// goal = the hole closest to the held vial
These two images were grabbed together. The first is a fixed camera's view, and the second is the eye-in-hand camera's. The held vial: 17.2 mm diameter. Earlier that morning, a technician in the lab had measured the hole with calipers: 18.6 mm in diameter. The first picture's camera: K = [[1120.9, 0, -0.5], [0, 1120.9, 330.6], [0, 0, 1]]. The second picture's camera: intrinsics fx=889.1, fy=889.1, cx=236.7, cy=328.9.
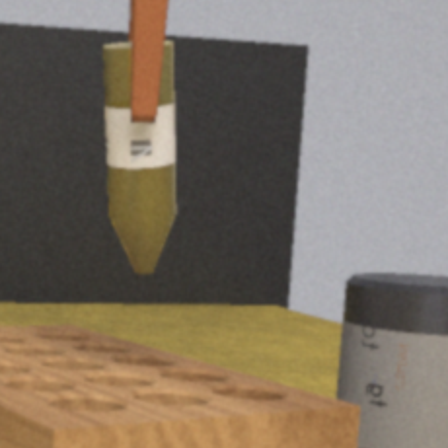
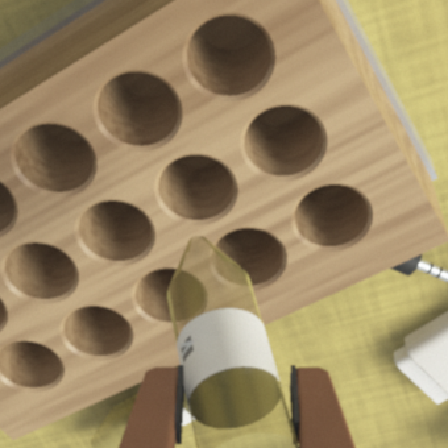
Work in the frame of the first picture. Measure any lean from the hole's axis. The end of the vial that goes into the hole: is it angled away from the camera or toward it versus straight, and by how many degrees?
Away from the camera, 11.0°

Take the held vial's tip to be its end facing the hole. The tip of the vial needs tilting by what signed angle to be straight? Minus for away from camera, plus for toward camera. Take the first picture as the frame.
+11.0°

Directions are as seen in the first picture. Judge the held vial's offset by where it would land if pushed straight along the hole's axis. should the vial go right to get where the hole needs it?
no

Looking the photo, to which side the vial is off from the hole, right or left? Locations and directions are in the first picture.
Right

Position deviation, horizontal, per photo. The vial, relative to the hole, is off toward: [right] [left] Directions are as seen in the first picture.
Right

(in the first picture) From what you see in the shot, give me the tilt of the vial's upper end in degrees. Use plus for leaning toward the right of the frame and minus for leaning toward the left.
-4.7°

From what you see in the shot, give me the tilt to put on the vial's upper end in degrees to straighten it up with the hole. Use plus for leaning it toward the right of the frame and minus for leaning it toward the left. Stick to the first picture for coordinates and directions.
4.7°

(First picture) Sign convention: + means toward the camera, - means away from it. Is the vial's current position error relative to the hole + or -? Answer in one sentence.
The error is +.

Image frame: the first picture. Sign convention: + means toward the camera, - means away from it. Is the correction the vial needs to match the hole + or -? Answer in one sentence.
The correction is -.

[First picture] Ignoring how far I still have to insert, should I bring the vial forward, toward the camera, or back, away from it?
I should bring it back.
